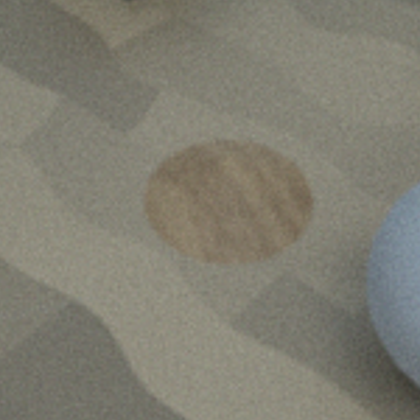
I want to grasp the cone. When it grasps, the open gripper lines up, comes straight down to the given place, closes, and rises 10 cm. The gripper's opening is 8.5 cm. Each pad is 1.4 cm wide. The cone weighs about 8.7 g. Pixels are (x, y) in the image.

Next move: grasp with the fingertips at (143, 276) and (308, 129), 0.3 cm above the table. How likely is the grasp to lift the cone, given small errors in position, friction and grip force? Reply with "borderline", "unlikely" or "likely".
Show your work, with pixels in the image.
Way in: clear.
The fingers overlap it by 1.2 cm from their tips.
They meet a corner or a slope.
That's too steep for friction to hold.
Answer: unlikely
